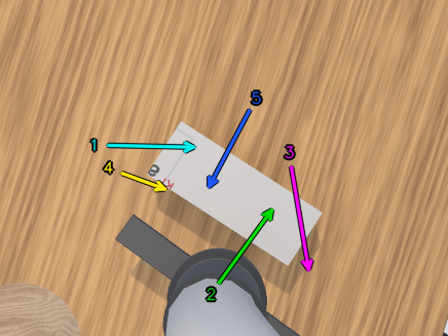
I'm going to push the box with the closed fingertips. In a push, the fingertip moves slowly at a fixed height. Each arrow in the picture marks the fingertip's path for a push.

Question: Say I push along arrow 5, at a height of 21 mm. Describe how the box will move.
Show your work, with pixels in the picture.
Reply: The push goes from [249, 110] to [209, 186].
In the picture, it goes mostly down.
The center of mass is at [234, 193].
The push's line passes left of the center of mass.
Pushing down, left of the center of mass, turns it counterclockwise.
Answer: It slides, and turns counterclockwise by about 25° (seen from above).
